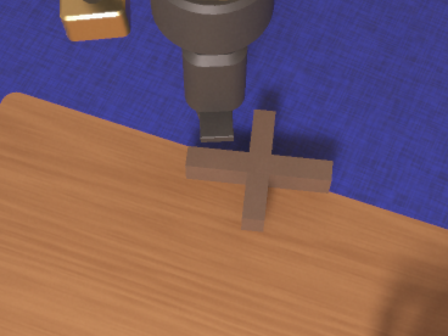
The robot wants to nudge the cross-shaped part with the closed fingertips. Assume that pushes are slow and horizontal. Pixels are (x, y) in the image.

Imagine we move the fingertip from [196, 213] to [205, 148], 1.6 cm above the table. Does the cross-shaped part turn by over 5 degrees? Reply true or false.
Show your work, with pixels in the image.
In the image, it goes mostly up.
The center of mass is at [258, 169].
The push's line passes left of the center of mass.
Pushing up, left of the center of mass, turns it clockwise.
Answer: true
